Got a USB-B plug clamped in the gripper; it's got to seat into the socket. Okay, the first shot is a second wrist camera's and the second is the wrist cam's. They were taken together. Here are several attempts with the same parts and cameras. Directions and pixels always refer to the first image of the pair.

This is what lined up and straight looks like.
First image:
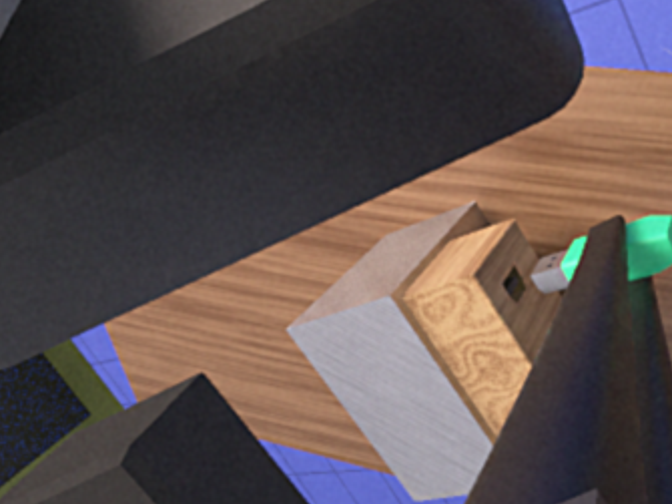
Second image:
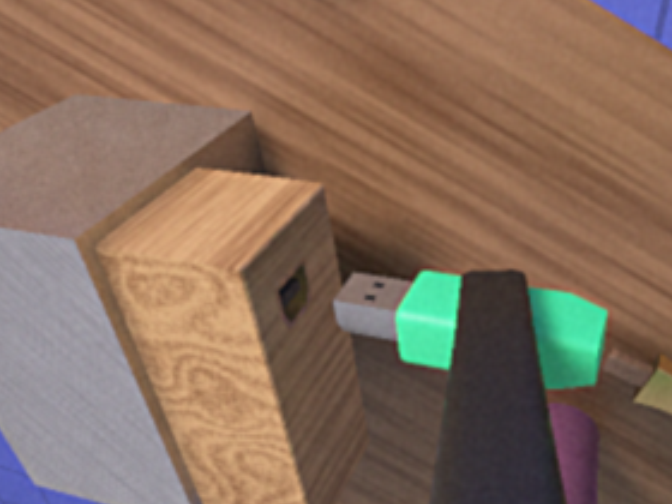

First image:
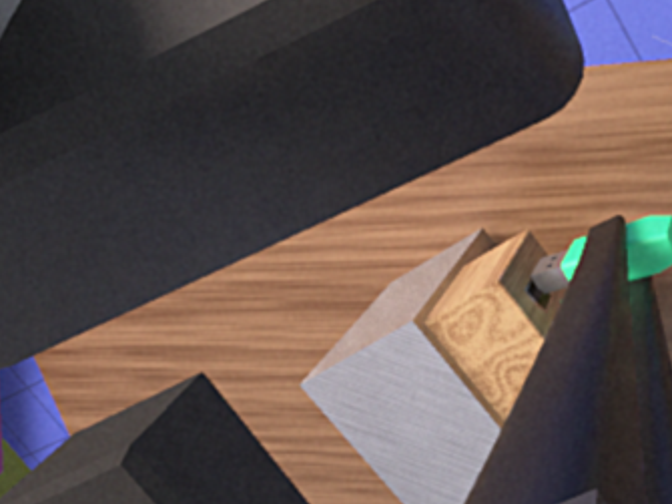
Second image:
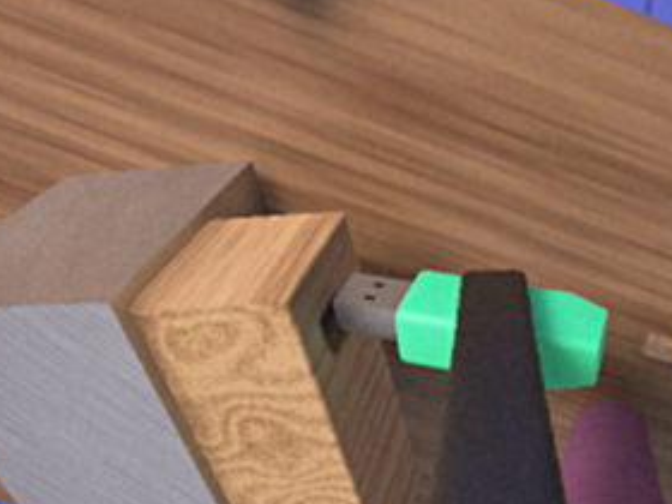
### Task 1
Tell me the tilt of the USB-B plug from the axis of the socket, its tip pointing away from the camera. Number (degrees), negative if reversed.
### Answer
4

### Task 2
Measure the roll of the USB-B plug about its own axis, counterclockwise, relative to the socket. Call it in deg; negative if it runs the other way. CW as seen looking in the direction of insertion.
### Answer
1

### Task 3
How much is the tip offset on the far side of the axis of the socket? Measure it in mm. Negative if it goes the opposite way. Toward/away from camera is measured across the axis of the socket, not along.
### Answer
1.0

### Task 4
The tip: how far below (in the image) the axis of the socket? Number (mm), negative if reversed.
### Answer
-3.5
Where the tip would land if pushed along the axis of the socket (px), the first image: (536, 280)

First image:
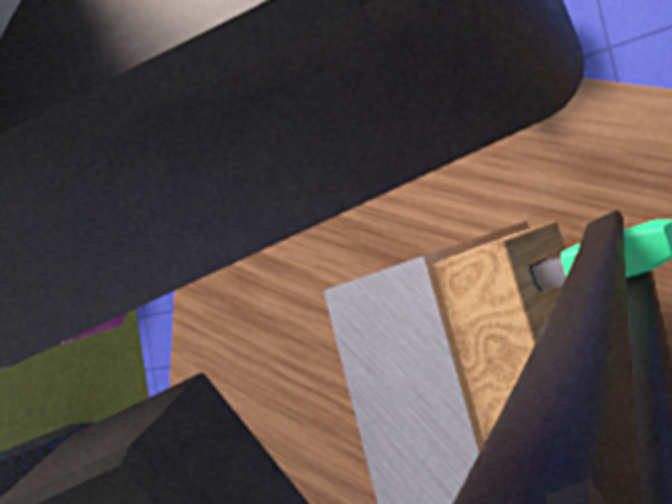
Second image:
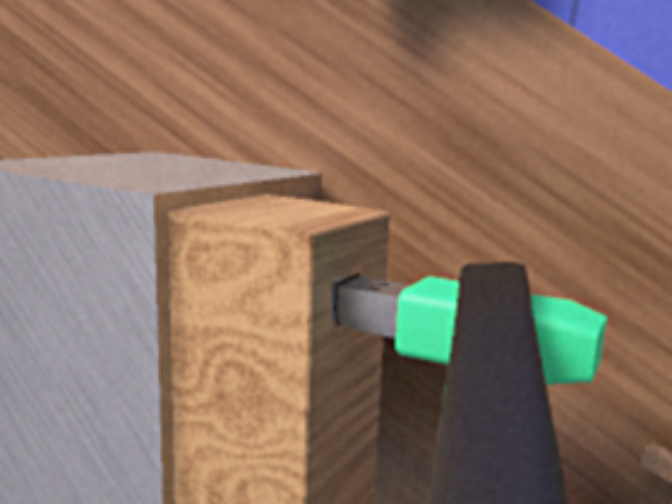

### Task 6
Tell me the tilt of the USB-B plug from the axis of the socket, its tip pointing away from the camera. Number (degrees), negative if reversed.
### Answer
0

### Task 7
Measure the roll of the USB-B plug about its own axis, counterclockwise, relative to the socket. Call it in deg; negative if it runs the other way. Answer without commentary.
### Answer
0

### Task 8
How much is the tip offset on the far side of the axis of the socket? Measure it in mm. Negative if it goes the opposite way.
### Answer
0.1

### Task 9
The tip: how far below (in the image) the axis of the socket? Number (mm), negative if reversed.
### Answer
0.3
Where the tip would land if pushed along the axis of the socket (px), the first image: (542, 276)

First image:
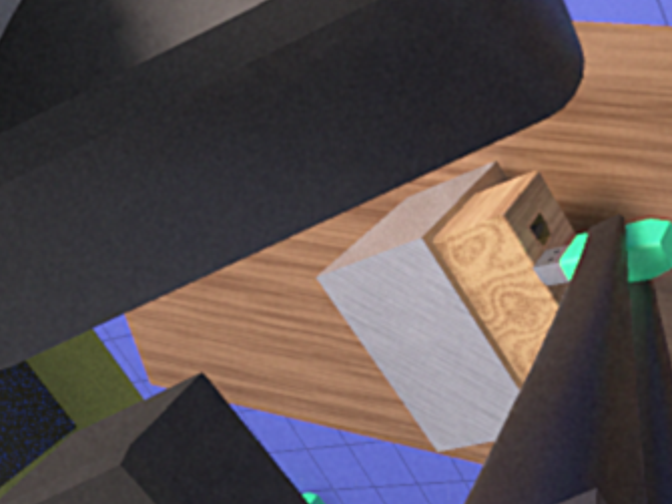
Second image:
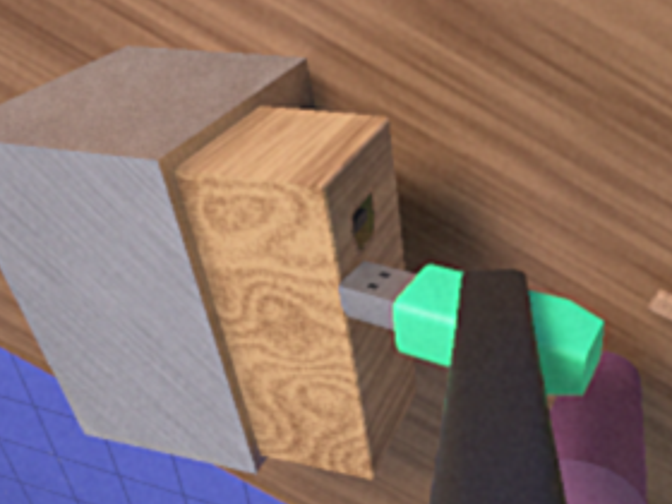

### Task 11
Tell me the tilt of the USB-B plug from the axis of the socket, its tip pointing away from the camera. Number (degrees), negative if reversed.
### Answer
8

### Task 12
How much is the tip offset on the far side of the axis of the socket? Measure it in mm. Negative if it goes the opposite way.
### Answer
-4.9

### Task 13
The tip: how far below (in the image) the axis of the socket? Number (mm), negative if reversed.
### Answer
11.1
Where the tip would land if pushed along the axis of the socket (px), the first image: (542, 269)
